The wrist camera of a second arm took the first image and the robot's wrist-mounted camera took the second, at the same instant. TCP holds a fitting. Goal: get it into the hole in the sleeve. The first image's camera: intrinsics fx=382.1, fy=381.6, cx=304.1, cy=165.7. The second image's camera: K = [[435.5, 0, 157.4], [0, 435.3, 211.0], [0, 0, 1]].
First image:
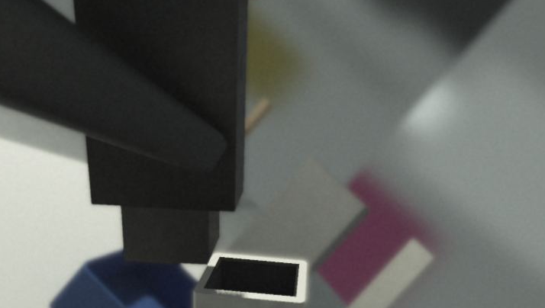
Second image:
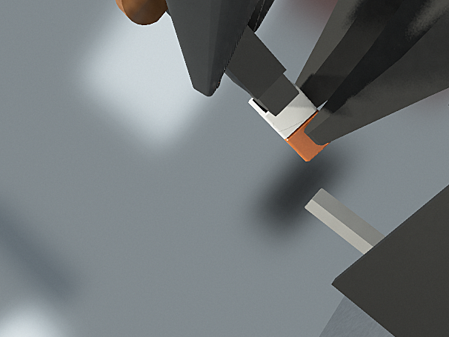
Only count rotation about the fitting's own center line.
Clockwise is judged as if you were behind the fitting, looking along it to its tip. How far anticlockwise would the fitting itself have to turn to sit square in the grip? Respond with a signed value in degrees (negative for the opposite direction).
26

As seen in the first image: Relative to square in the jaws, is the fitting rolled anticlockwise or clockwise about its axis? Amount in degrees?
26 degrees clockwise

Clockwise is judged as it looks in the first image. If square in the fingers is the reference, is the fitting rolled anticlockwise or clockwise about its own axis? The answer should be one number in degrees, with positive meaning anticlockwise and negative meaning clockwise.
-26

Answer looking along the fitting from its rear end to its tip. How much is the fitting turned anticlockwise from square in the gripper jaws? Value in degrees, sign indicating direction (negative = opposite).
-26
